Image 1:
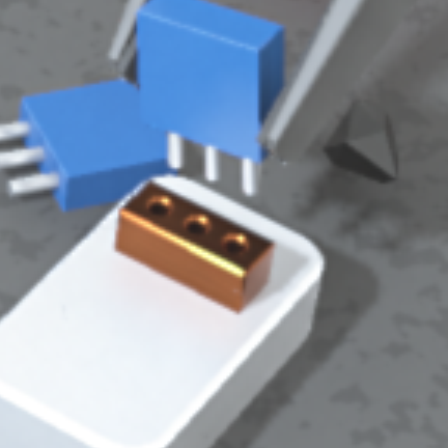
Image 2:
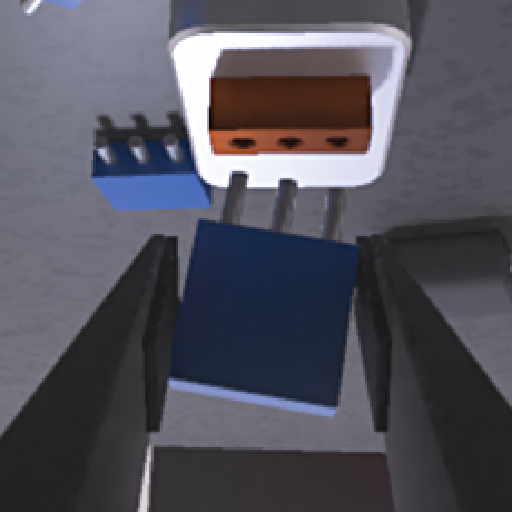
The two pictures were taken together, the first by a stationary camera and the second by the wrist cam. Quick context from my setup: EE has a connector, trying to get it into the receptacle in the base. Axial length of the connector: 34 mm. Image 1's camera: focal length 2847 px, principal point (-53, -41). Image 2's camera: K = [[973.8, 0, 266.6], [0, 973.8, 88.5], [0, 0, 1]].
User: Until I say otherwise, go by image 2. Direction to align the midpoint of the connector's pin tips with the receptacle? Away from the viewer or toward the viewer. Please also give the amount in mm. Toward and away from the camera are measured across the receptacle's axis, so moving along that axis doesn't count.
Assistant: away, 4.6 mm
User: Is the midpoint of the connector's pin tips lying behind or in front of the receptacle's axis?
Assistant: in front
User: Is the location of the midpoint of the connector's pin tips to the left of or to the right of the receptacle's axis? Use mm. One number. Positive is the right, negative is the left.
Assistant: -0.3
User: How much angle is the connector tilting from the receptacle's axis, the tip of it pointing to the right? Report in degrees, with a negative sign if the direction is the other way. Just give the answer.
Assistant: 10
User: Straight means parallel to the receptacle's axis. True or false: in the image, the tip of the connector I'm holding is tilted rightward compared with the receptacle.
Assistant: True
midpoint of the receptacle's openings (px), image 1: (196, 225)
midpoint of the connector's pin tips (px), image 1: (214, 176)
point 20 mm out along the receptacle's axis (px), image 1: (210, 142)
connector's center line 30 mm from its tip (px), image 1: (210, 37)
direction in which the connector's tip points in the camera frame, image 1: [0.07, 0.85, 0.52]
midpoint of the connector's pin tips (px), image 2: (288, 181)
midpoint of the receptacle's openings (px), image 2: (290, 142)
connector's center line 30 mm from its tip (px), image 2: (256, 370)
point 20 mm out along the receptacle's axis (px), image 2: (291, 258)
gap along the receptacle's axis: 8.7 mm
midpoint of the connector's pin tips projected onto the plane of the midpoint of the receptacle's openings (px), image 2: (288, 132)
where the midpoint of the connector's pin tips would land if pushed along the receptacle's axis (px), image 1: (208, 211)
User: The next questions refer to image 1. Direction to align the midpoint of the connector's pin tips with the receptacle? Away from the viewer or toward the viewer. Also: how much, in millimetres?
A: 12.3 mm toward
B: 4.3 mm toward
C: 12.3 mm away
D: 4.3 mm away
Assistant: B
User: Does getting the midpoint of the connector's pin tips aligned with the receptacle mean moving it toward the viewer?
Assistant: yes
